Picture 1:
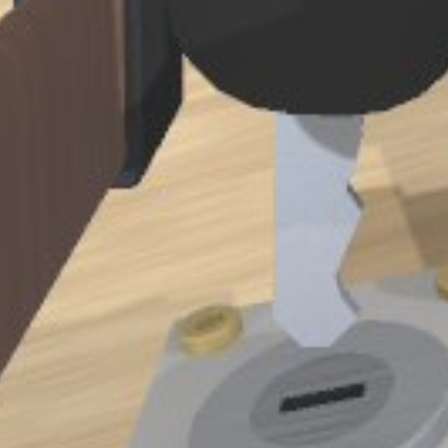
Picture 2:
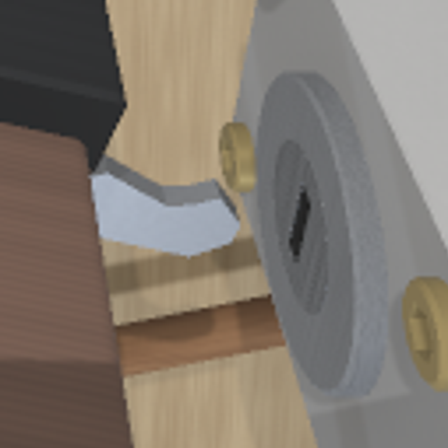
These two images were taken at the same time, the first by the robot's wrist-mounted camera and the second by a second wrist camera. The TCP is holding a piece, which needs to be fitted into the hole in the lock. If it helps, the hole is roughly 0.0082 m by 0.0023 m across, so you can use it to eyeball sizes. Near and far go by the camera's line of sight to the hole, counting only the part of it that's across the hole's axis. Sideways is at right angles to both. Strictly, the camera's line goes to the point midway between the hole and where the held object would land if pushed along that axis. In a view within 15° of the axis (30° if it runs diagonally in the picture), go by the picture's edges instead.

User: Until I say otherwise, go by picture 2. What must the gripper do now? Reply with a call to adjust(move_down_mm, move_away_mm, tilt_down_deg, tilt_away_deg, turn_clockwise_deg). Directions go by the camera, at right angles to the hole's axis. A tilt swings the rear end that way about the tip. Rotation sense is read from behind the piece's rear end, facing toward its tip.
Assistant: adjust(0.0, 1.3, 9, 10, 0)
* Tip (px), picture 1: [316, 341]
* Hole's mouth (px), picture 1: [322, 397]
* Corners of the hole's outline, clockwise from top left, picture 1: [281, 398], [365, 381], [364, 396], [278, 414]
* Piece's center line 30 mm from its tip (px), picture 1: [322, 34]
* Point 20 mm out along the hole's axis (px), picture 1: [272, 211]
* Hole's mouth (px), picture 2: [300, 224]
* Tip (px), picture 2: [232, 224]
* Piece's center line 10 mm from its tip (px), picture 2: [129, 201]
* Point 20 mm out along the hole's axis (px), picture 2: [84, 221]
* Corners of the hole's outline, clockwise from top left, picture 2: [303, 181], [311, 204], [296, 266], [288, 243]
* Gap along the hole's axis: 6.6 mm
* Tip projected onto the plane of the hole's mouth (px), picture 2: [304, 224]
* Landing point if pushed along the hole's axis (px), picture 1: [332, 400]
